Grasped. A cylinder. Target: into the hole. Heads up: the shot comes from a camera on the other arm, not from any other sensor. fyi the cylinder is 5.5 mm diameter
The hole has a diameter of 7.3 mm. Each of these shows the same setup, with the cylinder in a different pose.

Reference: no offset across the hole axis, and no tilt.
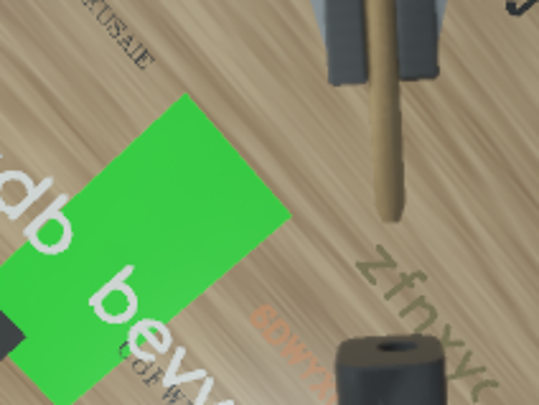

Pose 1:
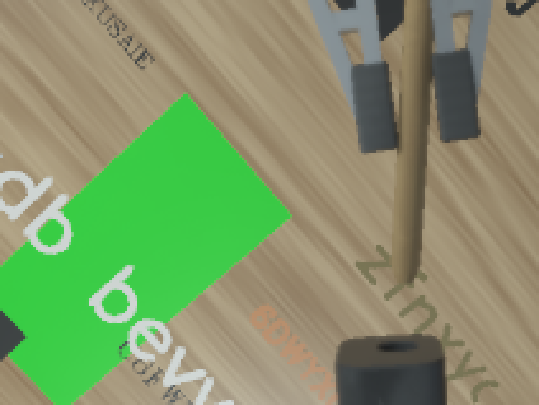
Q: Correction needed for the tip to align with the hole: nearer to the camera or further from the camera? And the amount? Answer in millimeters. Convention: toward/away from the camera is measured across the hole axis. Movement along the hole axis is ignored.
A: nearer, 2 mm
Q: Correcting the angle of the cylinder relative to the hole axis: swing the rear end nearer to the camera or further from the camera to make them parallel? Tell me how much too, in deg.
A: 0 deg

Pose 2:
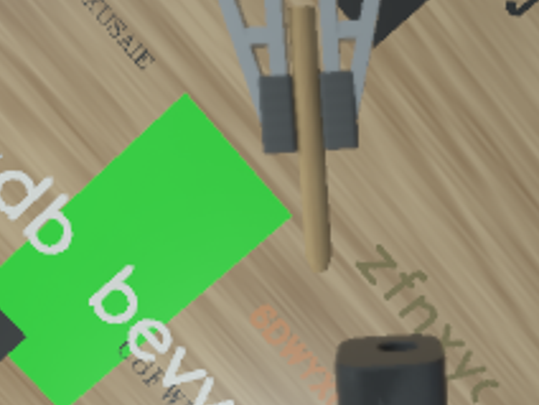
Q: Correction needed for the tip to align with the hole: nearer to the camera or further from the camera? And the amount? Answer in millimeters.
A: nearer, 23 mm
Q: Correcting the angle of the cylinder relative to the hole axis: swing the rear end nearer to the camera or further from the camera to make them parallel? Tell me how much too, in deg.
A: 0 deg

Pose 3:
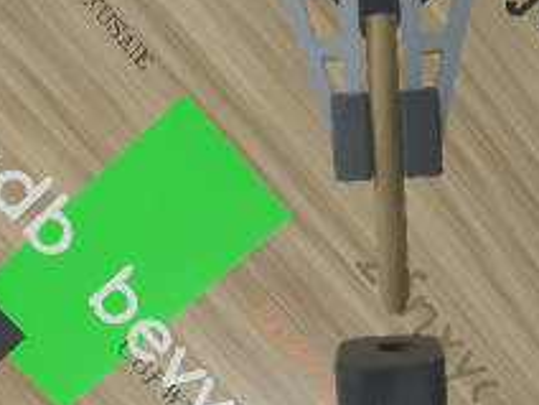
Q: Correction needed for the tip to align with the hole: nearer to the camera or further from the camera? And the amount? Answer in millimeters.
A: nearer, 1 mm
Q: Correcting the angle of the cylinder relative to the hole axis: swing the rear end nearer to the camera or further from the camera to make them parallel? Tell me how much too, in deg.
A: 0 deg

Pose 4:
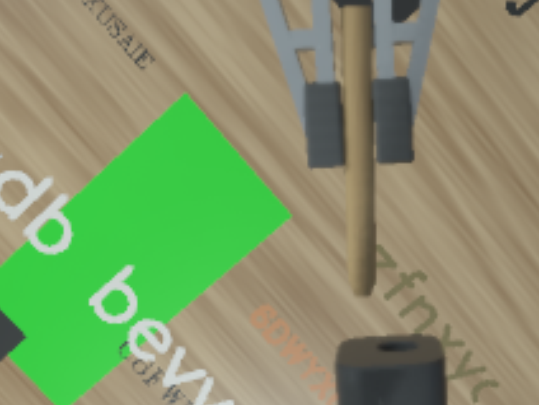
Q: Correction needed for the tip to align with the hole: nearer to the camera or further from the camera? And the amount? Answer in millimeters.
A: nearer, 7 mm
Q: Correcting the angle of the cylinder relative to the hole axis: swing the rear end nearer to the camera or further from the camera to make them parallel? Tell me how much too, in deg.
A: further, 1 deg

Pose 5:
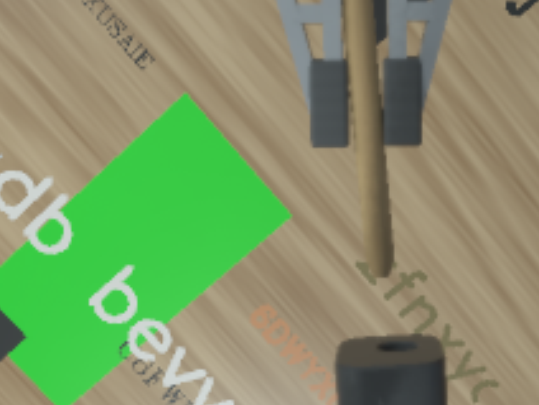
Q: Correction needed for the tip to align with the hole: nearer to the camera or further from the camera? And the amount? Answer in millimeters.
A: nearer, 7 mm
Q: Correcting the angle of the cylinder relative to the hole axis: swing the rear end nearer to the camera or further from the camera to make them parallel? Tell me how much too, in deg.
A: further, 7 deg
